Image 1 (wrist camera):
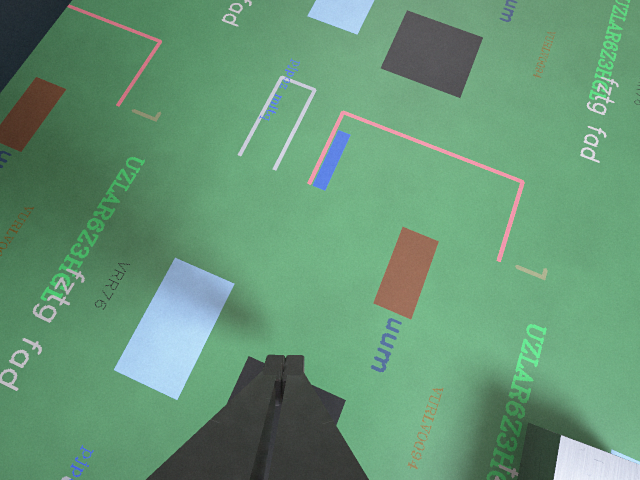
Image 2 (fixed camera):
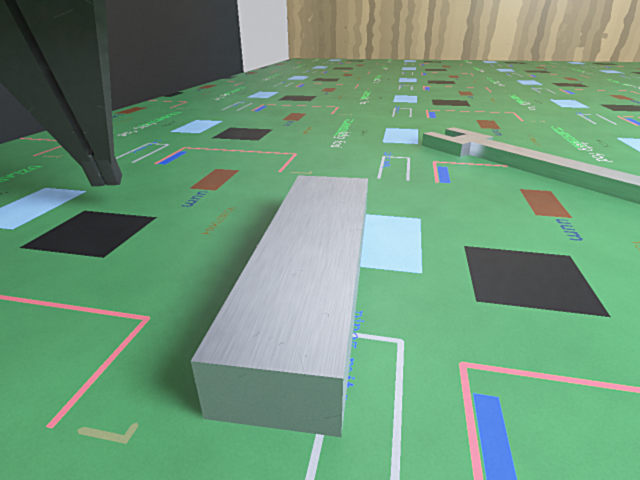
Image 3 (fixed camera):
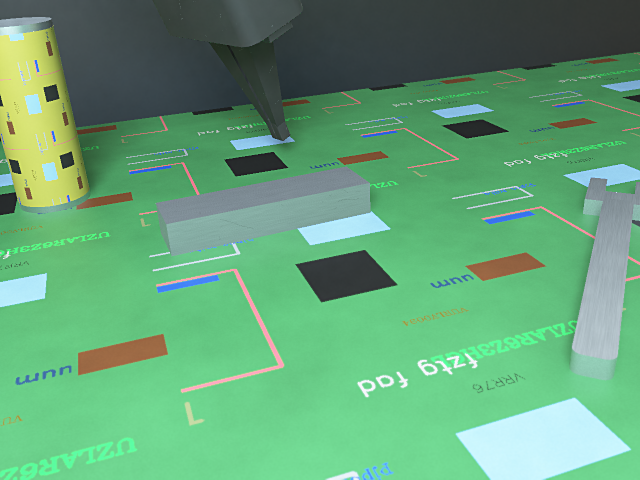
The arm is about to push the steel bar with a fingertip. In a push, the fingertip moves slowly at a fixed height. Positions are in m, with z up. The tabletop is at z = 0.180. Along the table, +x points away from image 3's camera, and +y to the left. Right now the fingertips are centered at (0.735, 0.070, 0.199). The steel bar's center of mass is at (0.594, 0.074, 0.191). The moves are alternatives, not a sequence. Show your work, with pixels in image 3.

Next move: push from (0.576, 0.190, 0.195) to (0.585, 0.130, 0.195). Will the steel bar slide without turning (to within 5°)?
Center of mass: (265, 208)
Path: (88, 221) to (181, 211)
The line of the push goes through the center of mass.
That leaves almost no lever to turn it.
Answer: Yes

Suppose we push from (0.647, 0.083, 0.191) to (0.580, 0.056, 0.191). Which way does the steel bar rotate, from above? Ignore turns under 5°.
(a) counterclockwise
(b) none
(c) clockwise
Center of mass: (265, 208)
Path: (259, 181) to (291, 215)
Looking along the push, its line passes 0.012 m left of the center of mass.
Pushing on the left turns it clockwise.
Answer: c
